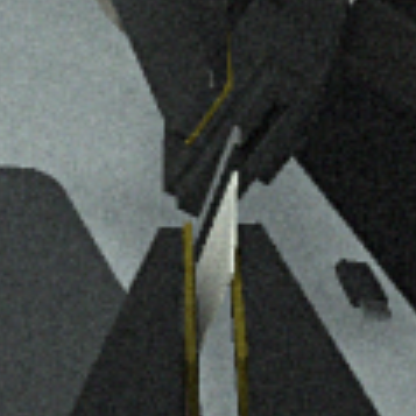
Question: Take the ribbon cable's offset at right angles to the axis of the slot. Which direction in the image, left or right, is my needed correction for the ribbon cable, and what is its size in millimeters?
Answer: Right, 4.0 mm
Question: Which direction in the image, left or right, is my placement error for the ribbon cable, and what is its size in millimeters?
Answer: Left, 4.0 mm
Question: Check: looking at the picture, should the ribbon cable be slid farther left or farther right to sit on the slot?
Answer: Farther right
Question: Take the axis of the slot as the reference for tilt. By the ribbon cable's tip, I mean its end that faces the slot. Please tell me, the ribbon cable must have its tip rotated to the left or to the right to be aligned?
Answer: To the left.
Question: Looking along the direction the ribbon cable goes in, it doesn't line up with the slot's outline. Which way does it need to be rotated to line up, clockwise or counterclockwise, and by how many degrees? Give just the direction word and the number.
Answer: clockwise 16
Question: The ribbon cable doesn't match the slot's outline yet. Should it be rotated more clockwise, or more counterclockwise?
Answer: It should be rotated more clockwise.
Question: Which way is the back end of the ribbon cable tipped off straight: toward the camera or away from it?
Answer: The back end is tipped away from the camera.
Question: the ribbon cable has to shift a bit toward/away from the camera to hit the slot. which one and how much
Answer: away, 3.8 mm
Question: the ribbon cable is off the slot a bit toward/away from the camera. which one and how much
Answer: toward, 3.8 mm
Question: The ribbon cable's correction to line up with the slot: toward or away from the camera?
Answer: Away
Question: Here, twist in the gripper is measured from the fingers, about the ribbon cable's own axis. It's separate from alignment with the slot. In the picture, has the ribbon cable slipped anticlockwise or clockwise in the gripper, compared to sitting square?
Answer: clockwise
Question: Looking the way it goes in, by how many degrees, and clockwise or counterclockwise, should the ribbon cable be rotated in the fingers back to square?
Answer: It should be rotated 19° counterclockwise back to square.
